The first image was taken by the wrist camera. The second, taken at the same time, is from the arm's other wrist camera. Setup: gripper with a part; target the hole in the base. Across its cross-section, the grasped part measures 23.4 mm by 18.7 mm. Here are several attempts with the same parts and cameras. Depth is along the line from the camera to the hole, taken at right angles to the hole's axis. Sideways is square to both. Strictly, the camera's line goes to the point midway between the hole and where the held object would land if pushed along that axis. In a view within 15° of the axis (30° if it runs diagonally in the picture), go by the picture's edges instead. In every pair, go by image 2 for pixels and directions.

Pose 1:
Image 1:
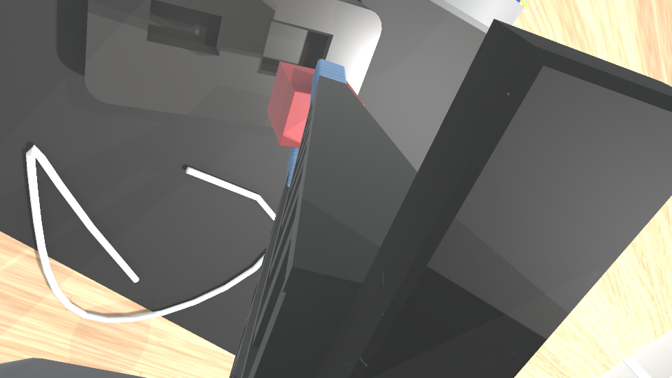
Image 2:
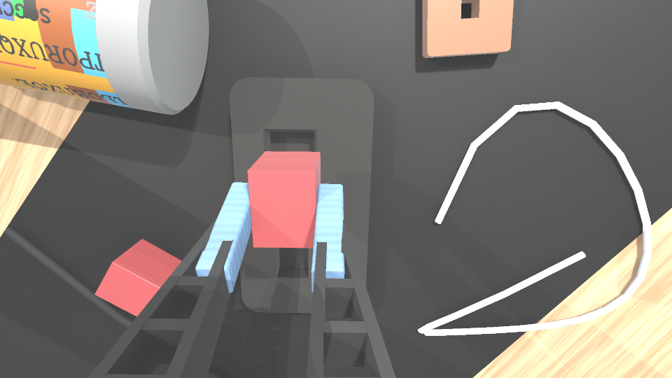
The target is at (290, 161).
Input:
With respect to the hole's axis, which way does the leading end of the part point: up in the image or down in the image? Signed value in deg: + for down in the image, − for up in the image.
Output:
-3
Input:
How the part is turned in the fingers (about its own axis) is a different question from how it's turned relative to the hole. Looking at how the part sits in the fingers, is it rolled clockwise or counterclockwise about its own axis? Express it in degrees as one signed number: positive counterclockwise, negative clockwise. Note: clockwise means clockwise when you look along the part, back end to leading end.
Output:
1
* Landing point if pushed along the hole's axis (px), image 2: (301, 167)

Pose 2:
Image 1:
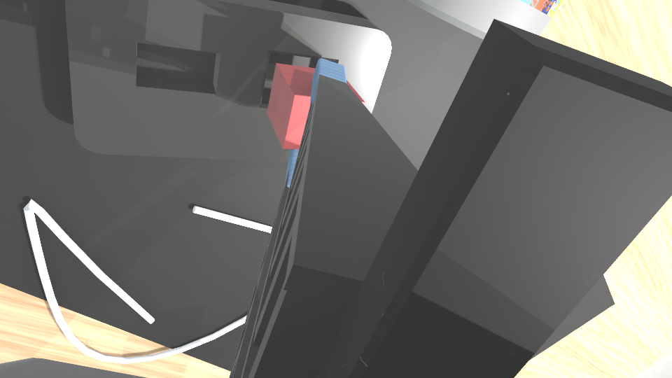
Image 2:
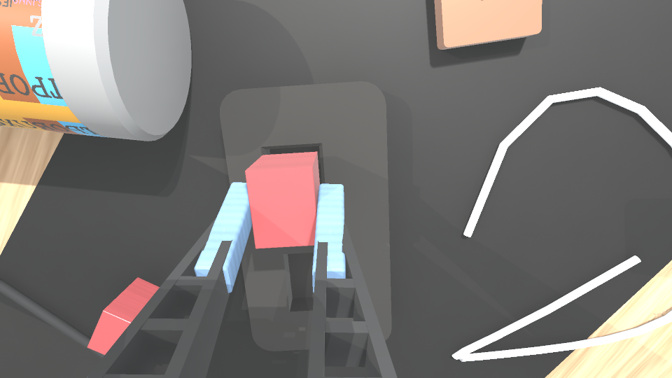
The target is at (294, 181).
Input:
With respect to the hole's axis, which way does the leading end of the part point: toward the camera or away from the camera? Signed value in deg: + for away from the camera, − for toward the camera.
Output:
0
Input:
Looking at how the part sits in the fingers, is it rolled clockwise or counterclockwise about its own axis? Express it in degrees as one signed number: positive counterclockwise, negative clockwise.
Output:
5
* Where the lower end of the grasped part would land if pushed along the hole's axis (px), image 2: (295, 181)

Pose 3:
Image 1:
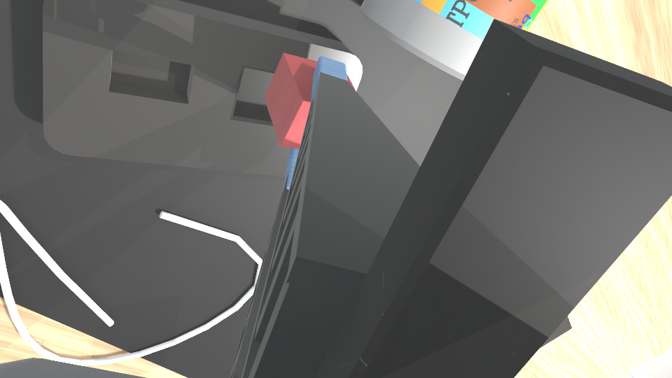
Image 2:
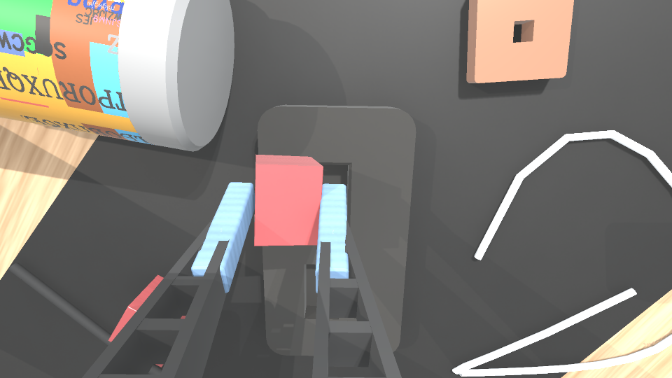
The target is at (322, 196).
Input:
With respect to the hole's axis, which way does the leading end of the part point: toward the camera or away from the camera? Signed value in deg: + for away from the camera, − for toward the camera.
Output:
7
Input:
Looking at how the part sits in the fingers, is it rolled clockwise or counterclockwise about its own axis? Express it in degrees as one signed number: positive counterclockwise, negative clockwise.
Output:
-3
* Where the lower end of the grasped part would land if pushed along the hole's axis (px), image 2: (287, 180)
